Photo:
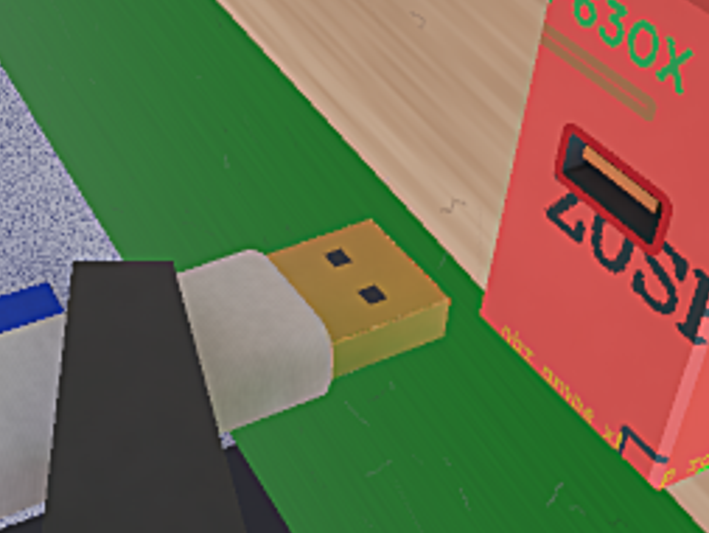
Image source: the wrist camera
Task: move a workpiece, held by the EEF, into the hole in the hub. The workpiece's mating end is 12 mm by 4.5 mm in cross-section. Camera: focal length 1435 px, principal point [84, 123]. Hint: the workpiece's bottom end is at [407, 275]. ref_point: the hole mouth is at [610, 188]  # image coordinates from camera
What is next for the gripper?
Move the workpiece 2 mm up in the image and 1 mm towards the camera. Then slide it straight in.
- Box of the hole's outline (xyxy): [561, 131, 665, 247]
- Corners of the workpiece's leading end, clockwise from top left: [371, 217], [452, 298], [445, 337], [367, 254]
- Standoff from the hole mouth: 23 mm
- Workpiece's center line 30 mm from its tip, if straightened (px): [100, 377]
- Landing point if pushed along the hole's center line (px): [612, 208]
